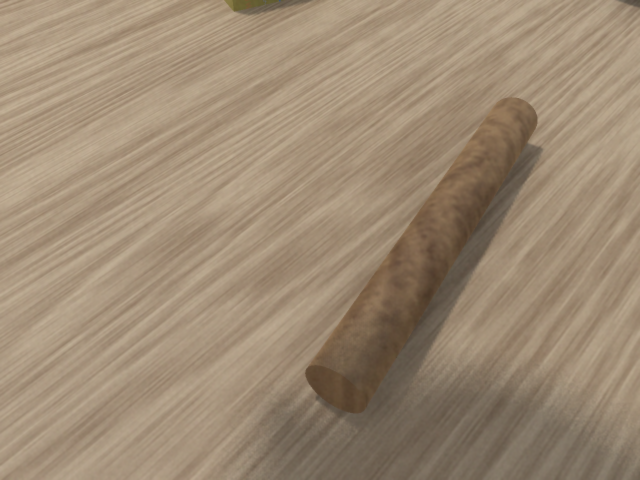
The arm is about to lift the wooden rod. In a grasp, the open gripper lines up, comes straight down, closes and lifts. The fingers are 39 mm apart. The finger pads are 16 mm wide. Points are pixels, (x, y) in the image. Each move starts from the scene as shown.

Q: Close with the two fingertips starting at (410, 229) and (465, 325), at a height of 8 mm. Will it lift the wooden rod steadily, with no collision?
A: No

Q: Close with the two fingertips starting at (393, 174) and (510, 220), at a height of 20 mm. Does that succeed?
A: No.

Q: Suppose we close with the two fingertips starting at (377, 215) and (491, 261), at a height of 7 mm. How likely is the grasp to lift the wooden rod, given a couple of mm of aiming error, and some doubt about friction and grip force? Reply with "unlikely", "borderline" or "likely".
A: likely

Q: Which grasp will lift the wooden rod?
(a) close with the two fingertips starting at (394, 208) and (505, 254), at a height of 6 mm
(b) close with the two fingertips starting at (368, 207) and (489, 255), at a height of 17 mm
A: (a)

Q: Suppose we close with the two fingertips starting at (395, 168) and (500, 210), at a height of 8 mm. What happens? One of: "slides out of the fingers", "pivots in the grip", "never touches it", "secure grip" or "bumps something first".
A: secure grip

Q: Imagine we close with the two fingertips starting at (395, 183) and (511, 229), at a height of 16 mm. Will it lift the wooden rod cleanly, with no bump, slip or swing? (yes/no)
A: no

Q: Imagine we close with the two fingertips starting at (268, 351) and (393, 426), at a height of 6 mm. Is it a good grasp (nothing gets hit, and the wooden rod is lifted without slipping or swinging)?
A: Yes

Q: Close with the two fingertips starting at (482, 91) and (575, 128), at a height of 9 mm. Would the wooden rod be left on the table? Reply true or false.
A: true

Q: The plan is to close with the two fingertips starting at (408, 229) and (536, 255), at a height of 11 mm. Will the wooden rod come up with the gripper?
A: No
